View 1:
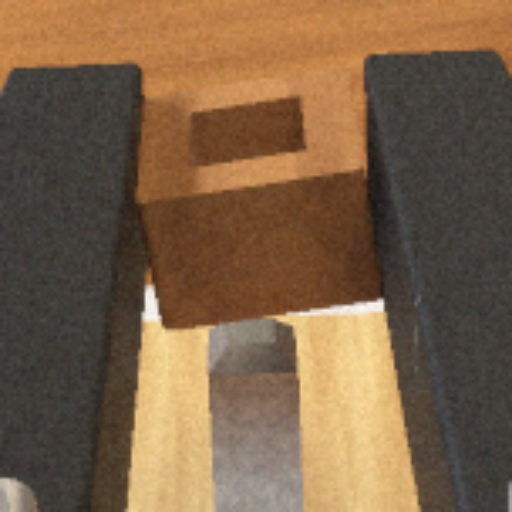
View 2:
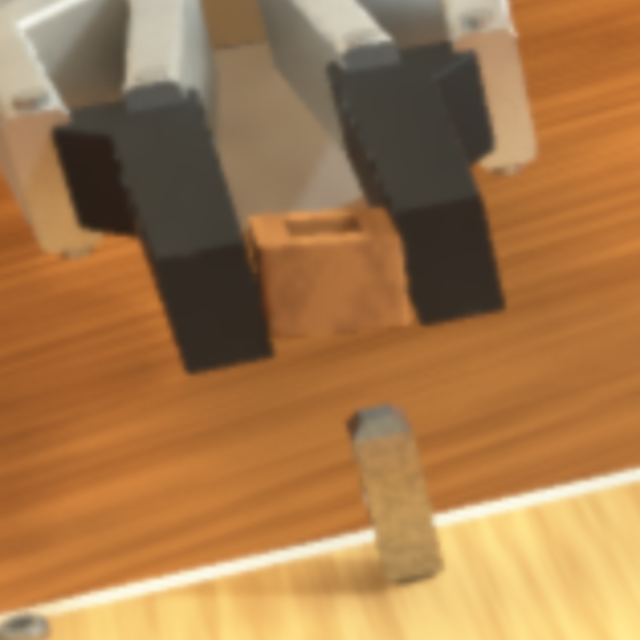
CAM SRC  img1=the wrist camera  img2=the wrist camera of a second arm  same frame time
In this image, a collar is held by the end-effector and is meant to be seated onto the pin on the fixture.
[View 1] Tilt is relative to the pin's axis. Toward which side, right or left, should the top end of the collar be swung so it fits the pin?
right

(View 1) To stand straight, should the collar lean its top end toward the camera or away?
away

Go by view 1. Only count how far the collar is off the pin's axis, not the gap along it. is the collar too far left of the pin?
no

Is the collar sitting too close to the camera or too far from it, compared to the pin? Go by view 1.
Too close

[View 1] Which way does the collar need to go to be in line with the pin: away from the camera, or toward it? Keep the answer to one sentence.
It needs to go away from the camera.

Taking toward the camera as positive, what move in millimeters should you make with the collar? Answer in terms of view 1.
-7.0 mm
